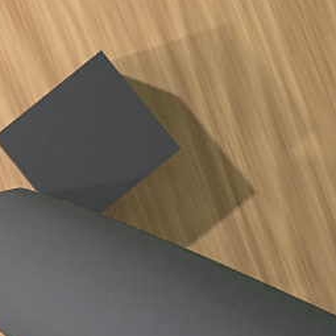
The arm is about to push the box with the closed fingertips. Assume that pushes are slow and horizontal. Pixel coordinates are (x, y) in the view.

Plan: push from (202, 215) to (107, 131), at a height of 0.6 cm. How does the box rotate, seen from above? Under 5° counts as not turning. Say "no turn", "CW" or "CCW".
CCW
